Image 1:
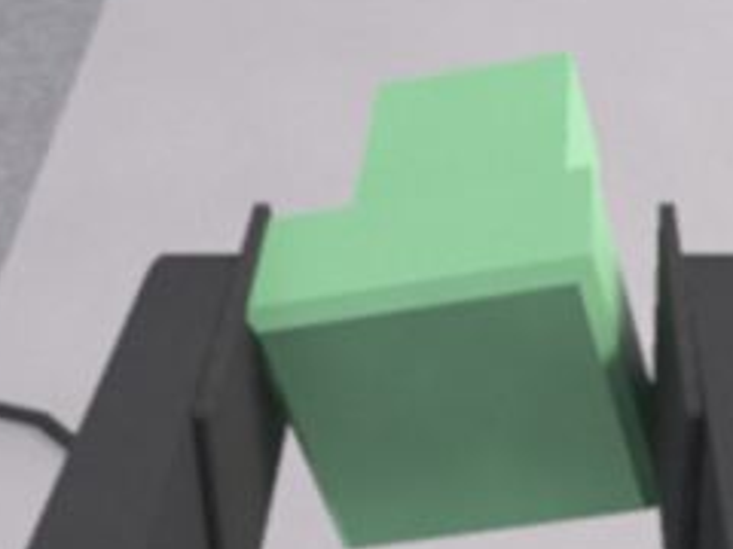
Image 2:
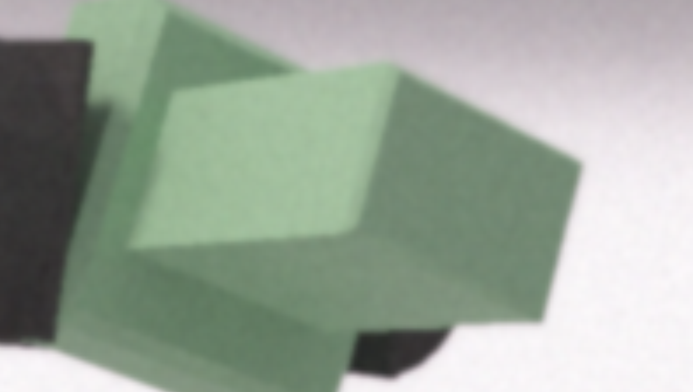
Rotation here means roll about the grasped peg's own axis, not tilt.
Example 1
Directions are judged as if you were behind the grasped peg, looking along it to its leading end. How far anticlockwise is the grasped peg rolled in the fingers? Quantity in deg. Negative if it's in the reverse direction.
13
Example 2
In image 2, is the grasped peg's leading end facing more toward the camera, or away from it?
toward
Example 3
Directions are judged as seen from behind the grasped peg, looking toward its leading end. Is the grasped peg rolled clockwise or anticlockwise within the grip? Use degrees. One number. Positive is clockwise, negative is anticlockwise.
-13
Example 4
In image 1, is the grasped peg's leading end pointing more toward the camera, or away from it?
away
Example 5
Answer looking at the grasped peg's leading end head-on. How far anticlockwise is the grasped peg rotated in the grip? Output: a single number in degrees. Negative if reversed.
-13
